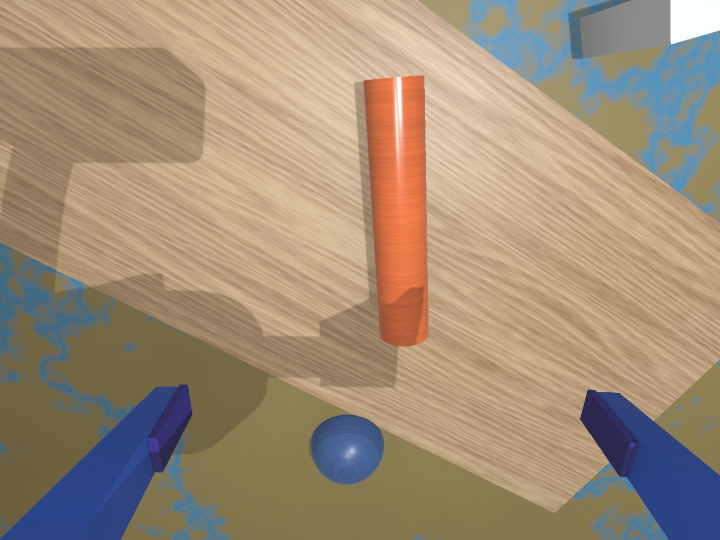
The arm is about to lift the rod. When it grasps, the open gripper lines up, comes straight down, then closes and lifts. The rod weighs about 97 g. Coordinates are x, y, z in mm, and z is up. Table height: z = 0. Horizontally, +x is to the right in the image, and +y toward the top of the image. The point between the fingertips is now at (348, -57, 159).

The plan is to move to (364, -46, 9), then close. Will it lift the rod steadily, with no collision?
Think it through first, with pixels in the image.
Open fingertips: (307, 216) and (488, 219)
Their height above the table: 9 mm
Way in: clear.
The fingers overlap it by 21 mm from their tips.
Width at the pads: 31 mm
Once gripped, the pads press on it about 5° from head-on.
Weight: about 97 g
Center of mass: (399, 220), 1 mm horizontally from the middle of where it's gripped
The pads can hold that.
Answer: Yes.
